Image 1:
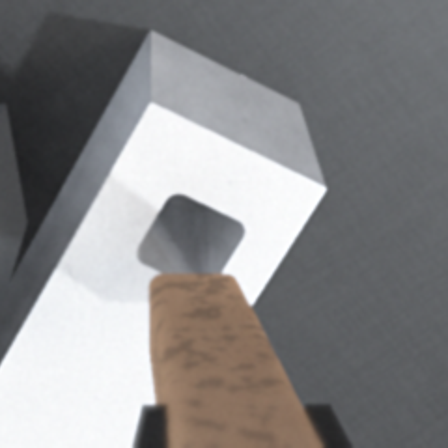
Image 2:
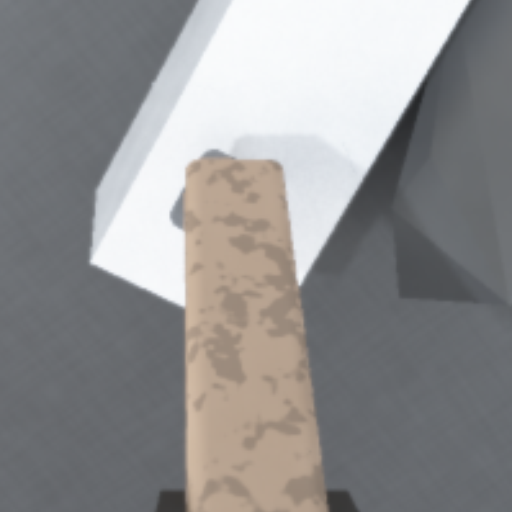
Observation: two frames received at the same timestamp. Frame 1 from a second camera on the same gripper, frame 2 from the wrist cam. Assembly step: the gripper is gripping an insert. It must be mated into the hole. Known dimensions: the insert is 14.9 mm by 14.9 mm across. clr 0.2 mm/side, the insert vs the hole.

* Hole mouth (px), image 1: (190, 242)
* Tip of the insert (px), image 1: (194, 319)
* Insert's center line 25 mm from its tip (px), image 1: (207, 365)
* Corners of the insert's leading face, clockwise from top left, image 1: (148, 273), (239, 273), (240, 365), (148, 366)
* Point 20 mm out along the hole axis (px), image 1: (195, 307)
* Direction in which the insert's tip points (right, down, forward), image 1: [-0.02, 0.02, 1.00]
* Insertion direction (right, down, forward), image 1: [0.02, -0.30, 0.95]
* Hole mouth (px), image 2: (226, 203)
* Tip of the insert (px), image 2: (232, 197)
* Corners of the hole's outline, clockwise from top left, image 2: (207, 144), (288, 184), (244, 260), (164, 221)
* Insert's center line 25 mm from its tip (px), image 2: (240, 314)
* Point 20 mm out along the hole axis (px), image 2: (236, 249)
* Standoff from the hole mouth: 14.0 mm
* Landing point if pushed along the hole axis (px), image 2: (225, 168)
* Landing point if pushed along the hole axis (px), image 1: (191, 273)
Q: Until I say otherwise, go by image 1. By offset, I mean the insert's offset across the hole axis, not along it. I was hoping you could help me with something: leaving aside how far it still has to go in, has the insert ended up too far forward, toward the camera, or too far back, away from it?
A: back
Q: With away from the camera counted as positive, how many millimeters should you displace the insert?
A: -6.0 mm
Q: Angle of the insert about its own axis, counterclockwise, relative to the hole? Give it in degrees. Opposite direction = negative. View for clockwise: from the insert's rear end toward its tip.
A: 27.5
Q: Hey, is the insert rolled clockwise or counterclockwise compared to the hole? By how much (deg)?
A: 27.5° counterclockwise
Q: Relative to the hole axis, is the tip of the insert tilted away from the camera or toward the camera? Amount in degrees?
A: 18.9° away
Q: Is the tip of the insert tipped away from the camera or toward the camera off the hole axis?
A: Away
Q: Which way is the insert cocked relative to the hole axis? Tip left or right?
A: Left
